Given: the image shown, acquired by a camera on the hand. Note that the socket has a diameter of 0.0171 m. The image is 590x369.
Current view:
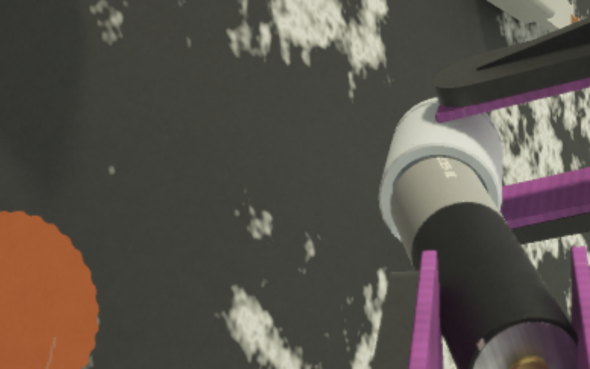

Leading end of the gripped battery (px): (436, 202)
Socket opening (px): (439, 202)
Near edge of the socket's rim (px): (447, 155)
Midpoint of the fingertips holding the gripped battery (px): (505, 306)
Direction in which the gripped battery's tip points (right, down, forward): [-0.24, -0.53, 0.81]
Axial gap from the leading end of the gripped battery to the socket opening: 21 mm
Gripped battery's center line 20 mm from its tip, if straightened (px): (427, 263)
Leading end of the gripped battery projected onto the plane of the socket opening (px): (445, 149)
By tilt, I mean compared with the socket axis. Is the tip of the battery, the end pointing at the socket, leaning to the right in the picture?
No
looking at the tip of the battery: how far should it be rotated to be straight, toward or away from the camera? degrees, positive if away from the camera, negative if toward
-4°
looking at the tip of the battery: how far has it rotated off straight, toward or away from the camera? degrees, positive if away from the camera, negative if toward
+4°
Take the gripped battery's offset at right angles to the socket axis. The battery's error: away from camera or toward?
Toward the camera.
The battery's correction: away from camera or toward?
Away from the camera.
